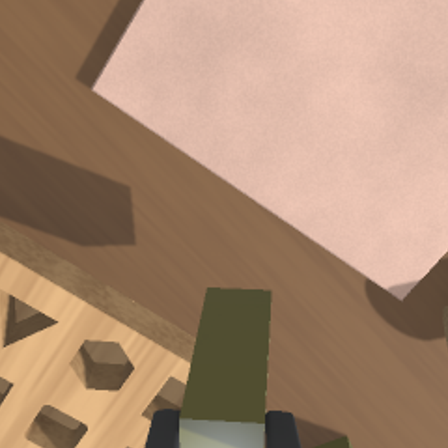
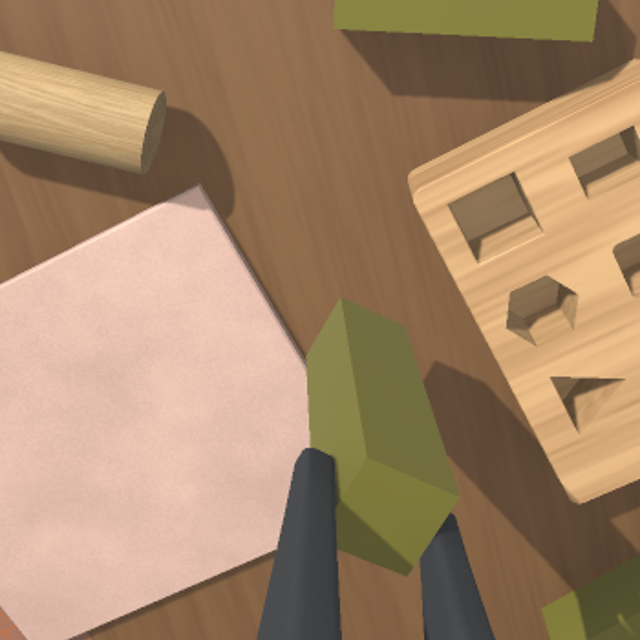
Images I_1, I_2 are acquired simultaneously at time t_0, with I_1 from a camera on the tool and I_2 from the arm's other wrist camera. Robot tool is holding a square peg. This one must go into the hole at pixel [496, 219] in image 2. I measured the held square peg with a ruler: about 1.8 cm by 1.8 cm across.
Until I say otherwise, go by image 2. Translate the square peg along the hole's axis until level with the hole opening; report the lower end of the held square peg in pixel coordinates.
(354, 316)
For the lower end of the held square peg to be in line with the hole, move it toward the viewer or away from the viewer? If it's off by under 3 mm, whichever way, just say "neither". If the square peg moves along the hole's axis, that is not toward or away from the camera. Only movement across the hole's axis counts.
toward
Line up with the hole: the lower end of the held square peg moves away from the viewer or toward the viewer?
toward
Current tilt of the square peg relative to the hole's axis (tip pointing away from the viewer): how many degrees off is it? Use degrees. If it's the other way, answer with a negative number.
-1
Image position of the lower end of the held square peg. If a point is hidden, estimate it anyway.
(355, 341)
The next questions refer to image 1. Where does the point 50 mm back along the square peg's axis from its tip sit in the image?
(225, 423)
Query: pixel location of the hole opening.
(179, 409)
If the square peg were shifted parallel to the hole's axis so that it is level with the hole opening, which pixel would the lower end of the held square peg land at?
(238, 296)
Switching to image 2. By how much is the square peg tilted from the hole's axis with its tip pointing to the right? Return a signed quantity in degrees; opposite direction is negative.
-4
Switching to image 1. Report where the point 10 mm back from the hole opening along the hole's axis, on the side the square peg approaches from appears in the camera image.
(177, 427)
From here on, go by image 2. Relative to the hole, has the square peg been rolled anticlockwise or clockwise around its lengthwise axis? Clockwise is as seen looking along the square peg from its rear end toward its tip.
anticlockwise
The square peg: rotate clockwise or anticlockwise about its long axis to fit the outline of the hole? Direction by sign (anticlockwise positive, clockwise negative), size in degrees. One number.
-34
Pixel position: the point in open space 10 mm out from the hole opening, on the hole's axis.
(504, 233)
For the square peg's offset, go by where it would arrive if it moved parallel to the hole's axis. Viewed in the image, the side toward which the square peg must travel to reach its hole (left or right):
Right
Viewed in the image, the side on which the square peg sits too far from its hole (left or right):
Left
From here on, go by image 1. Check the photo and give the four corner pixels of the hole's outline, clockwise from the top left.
(170, 376), (218, 403), (187, 441), (140, 415)
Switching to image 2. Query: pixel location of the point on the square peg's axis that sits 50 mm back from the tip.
(379, 474)
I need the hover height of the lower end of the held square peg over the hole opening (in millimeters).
13.3 mm
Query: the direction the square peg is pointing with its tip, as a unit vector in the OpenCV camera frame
[-0.08, -0.28, 0.96]
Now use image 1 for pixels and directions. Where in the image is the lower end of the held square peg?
(238, 317)
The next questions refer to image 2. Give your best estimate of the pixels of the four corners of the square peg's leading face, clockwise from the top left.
(340, 296), (404, 326), (369, 384), (305, 356)
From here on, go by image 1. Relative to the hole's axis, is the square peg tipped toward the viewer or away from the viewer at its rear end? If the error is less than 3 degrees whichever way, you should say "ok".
ok
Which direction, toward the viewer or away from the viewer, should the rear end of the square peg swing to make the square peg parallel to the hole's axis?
toward
